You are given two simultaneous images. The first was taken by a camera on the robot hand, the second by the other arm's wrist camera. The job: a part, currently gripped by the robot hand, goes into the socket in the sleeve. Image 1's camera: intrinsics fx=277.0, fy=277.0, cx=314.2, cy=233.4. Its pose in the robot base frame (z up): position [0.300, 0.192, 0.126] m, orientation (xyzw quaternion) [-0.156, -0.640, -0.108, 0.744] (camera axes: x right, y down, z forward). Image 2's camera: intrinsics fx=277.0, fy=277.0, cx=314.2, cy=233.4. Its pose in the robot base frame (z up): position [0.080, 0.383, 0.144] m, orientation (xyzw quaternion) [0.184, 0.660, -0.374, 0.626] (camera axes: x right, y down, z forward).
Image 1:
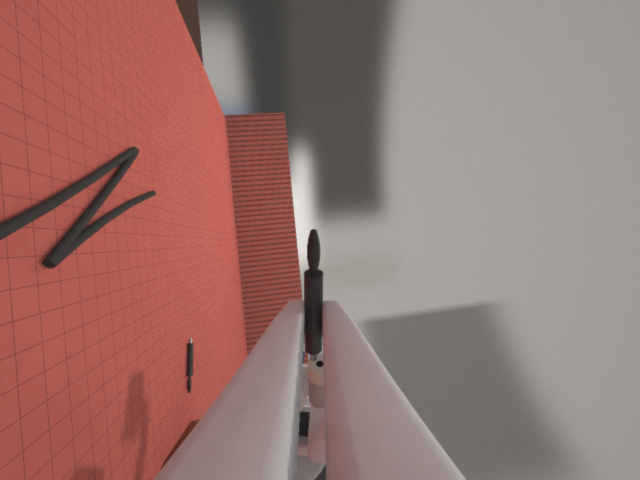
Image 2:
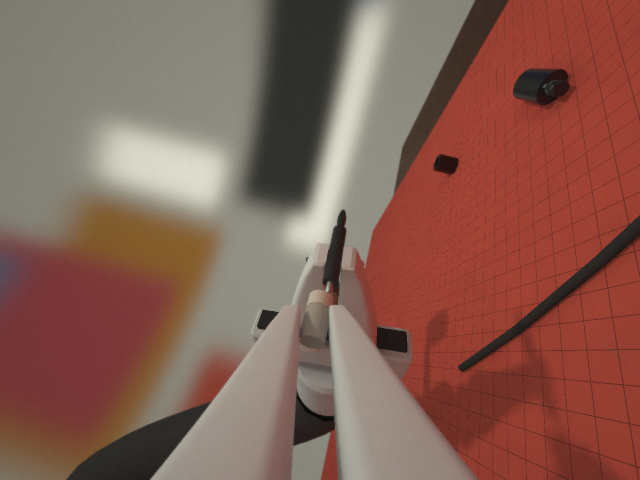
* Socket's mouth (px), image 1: [319, 363]
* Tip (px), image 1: [313, 358]
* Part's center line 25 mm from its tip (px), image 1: [313, 316]
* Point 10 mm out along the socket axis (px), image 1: [319, 348]
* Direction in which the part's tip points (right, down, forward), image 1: [0.00, 0.93, 0.36]
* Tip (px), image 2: [328, 293]
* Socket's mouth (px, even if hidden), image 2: [321, 297]
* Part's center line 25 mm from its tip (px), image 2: [335, 257]
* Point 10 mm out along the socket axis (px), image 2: [325, 281]
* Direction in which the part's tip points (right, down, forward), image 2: [-0.18, 0.67, -0.72]
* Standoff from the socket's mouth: 2.1 mm
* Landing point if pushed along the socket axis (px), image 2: [327, 296]
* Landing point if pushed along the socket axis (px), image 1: [313, 361]

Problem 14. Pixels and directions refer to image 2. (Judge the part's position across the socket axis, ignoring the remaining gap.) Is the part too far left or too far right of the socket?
right

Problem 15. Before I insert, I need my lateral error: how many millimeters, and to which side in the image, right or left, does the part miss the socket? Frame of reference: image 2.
3.0 mm, right

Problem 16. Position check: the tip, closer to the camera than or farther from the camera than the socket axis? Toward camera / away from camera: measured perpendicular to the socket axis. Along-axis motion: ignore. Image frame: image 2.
Closer

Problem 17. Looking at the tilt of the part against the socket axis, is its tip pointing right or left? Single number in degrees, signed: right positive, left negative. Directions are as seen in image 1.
-1.2

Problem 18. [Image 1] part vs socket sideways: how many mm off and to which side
3.1 mm, left
